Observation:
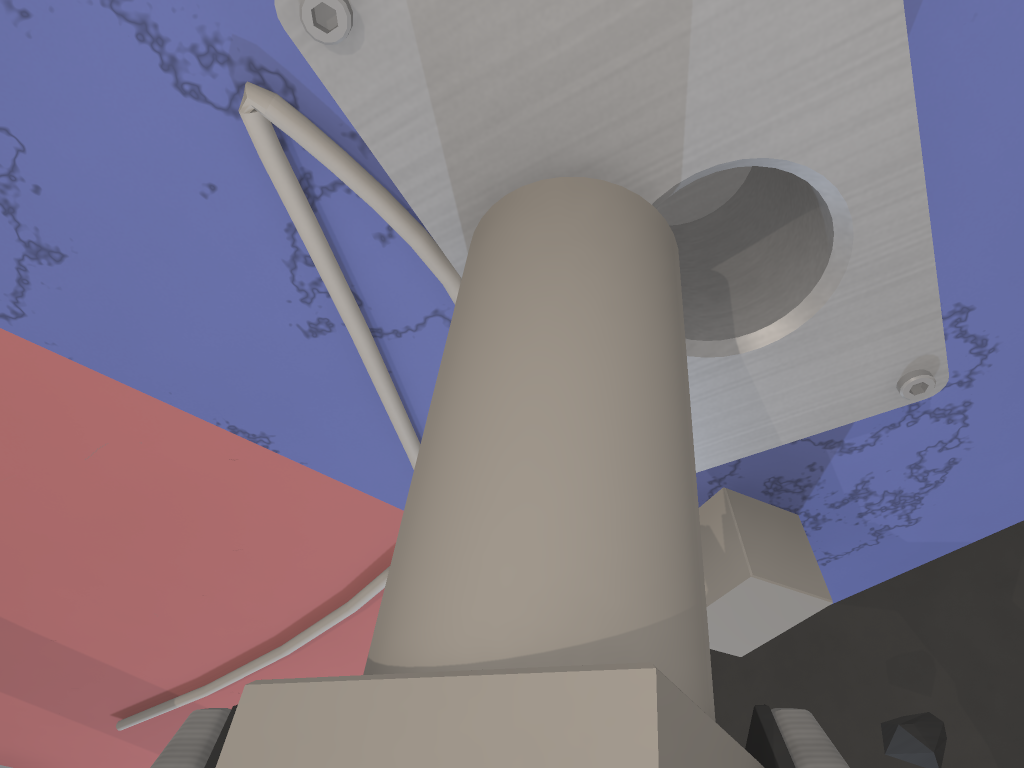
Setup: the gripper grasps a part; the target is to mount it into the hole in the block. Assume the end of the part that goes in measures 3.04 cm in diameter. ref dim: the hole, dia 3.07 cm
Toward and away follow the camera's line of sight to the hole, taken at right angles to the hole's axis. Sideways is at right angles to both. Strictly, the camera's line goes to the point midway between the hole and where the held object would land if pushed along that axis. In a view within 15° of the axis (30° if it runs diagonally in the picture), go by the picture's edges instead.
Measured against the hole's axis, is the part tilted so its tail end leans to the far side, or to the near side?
far side

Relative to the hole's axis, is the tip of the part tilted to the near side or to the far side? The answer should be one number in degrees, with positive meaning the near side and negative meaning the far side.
5

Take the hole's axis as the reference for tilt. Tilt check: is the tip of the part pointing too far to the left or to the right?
right

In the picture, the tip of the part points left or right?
right

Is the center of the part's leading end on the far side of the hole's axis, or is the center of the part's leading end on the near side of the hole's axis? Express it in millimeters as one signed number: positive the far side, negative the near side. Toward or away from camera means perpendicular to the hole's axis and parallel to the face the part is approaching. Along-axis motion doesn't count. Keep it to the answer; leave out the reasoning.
-11
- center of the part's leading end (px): [571, 269]
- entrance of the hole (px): [731, 269]
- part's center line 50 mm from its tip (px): [543, 607]
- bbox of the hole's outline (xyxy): [629, 173, 838, 347]
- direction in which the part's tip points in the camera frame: [0.11, -0.77, 0.63]
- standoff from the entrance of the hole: 3 mm
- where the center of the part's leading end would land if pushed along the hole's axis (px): [570, 258]
